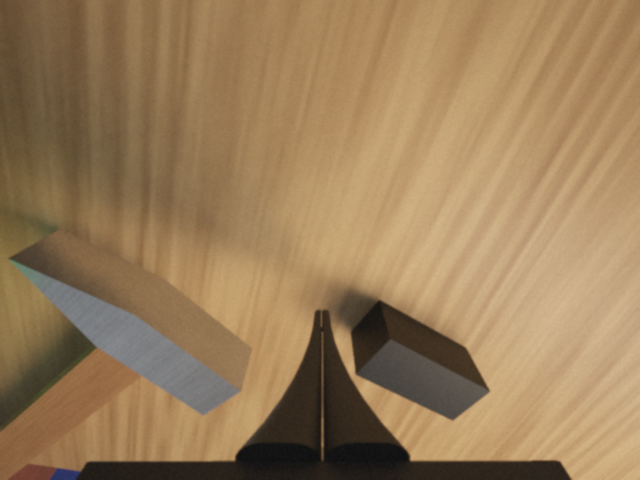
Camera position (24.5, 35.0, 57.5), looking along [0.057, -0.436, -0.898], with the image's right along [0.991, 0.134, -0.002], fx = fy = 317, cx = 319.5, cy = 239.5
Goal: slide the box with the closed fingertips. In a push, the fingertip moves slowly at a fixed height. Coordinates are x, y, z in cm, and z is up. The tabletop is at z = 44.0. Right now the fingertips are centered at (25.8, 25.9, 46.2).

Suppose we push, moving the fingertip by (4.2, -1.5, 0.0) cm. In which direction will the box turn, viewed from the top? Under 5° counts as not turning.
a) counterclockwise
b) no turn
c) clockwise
c
